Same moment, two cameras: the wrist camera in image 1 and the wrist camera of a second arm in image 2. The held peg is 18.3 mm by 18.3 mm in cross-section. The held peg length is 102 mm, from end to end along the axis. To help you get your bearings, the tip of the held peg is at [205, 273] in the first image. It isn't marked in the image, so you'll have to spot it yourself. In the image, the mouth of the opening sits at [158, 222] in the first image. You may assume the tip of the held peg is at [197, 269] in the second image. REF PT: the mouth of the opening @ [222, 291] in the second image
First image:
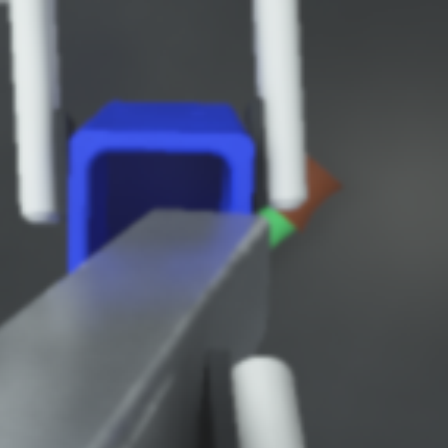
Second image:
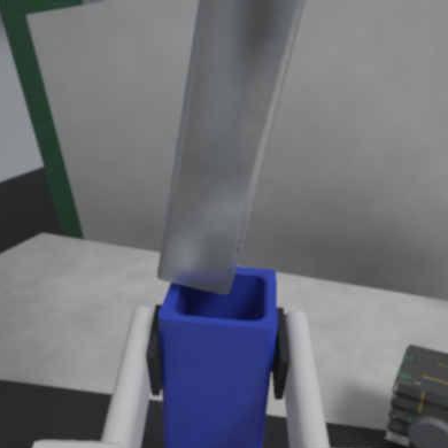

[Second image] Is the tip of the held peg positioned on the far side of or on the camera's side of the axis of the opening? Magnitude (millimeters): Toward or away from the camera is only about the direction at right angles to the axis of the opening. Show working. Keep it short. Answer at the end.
Tip at [197, 269], opening at [222, 291]
Gap along the axis ≈ 1.8 mm
Pushed straight in, it lands at [197, 274]
Its miss has a component of 16.2 px away from the camera
Scale that way ≈ 2.07 px/mm
Offset = 16.2 / 2.07 = 7.8 mm
Final answer: 7.8 mm to the far side

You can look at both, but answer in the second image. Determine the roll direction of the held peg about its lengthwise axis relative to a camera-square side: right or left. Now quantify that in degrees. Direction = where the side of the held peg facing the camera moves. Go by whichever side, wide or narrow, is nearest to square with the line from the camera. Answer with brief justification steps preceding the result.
Across its tip, its midline runs from [163, 261] to [232, 277]
Square to the camera, that would run from [162, 261] to [232, 276]
So it's rolled about 2° left
Final answer: 2° left

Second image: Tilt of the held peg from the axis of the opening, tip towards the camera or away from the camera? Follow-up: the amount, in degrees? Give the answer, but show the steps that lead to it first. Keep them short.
If it were straight, the held peg would be seen about 60° from end-on
It's seen about 60° from end-on
Its back end leans 60 - 60 = 0°
Final answer: 0°

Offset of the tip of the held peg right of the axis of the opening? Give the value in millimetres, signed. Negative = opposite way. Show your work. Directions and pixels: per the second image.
Tip at [197, 269], opening at [222, 291]
Gap along the axis ≈ 1.8 mm
Pushed straight in, it lands at [197, 274]
Its miss has a component of 25.0 px left
Scale that way ≈ 3.97 px/mm
Offset = 25.0 / 3.97 = 6.3 mm
Final answer: -6.3

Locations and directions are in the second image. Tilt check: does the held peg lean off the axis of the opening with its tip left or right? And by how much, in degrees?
10° left

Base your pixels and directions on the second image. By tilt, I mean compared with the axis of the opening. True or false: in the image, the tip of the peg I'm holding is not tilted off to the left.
False
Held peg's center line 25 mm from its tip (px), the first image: [175, 313]
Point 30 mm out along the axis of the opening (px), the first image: [152, 260]
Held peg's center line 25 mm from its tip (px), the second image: [217, 176]
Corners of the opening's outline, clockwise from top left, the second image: [187, 267], [265, 274], [264, 320], [171, 312]
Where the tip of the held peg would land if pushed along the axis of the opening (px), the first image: [205, 271]
